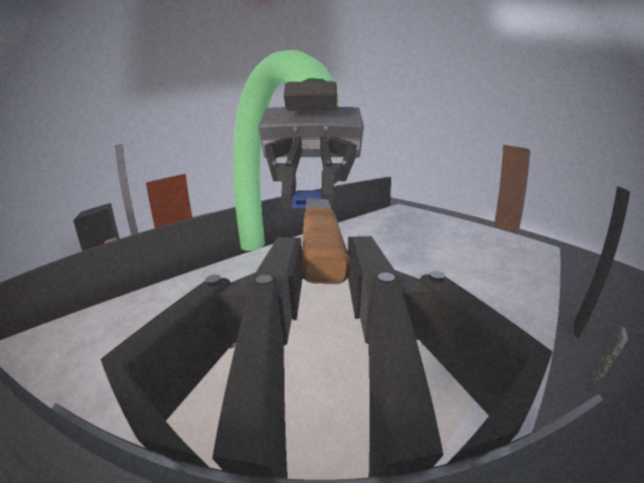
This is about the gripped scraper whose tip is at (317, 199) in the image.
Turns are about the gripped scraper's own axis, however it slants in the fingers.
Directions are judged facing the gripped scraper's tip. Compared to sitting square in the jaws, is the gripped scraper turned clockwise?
No
